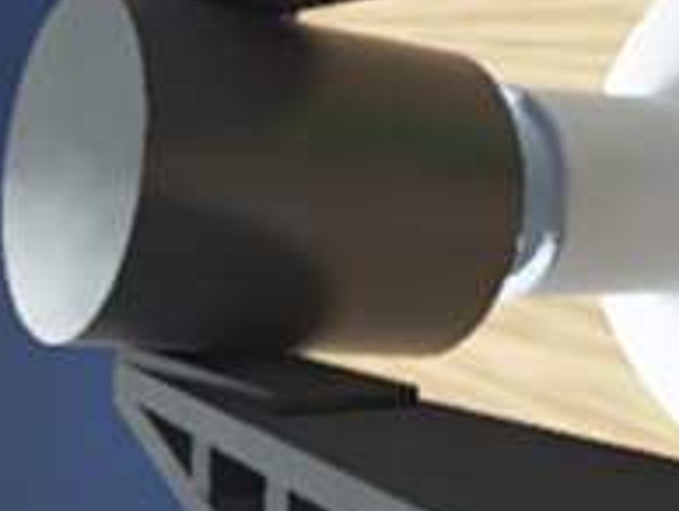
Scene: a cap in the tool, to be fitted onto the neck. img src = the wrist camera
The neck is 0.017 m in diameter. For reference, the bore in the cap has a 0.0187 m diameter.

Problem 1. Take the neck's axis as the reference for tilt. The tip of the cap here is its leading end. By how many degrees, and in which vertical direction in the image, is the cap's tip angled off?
5° down

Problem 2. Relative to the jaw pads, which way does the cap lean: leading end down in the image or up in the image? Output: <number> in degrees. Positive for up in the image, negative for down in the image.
-5

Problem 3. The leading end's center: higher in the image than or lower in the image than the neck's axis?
lower

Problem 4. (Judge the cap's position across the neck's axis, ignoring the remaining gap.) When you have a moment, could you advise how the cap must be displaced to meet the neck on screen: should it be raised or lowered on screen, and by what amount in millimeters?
Raised, 1.0 mm

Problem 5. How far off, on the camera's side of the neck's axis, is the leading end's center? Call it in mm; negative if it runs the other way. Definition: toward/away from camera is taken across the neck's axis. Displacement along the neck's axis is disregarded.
0.9

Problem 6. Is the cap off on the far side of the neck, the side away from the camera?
No

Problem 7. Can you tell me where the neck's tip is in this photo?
[493, 191]

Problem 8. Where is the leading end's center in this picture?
[423, 202]

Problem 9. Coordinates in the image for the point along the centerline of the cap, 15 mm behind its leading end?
[250, 182]

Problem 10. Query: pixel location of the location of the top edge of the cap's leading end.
[435, 49]

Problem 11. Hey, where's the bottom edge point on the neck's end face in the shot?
[492, 300]

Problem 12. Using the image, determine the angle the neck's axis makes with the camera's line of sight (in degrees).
50 degrees

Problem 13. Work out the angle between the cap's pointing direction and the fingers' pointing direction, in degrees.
89 degrees

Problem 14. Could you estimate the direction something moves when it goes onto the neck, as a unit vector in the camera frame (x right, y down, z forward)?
[0.87, 0.04, 0.49]

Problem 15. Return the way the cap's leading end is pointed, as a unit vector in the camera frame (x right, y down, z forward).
[0.86, 0.12, 0.49]

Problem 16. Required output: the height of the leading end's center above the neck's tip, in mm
7.5 mm

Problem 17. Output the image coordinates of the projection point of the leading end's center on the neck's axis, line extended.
[416, 189]

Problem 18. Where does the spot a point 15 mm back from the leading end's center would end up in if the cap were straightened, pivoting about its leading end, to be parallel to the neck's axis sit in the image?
[249, 200]

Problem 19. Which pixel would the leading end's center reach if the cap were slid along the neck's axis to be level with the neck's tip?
[501, 204]

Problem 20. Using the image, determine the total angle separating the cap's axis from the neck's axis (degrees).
5 degrees

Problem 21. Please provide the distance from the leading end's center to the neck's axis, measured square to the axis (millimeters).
1.3 mm
